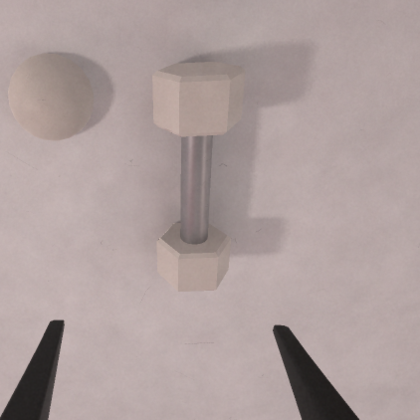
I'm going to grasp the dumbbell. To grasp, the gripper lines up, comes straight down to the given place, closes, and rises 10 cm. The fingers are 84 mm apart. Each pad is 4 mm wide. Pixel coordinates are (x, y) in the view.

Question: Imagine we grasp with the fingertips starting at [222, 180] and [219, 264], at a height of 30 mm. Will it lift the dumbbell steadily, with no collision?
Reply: No.
